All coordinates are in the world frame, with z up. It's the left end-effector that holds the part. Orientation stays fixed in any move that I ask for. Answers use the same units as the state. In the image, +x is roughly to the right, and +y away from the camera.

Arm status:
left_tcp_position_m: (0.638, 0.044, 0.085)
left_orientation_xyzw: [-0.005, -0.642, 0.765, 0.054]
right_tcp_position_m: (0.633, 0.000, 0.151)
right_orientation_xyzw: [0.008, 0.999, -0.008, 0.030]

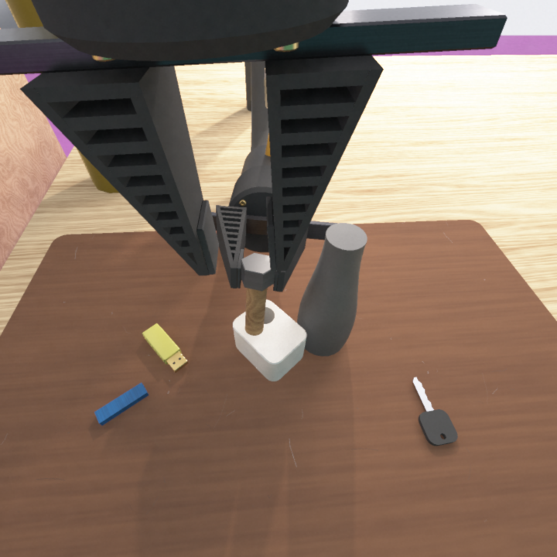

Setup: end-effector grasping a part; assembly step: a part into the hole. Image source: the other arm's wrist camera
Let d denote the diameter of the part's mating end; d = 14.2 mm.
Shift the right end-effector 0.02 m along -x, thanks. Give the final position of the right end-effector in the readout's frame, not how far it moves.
(0.613, 0.000, 0.151)
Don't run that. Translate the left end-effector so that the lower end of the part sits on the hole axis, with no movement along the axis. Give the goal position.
(0.646, 0.057, 0.085)
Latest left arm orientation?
[-0.005, -0.642, 0.765, 0.054]
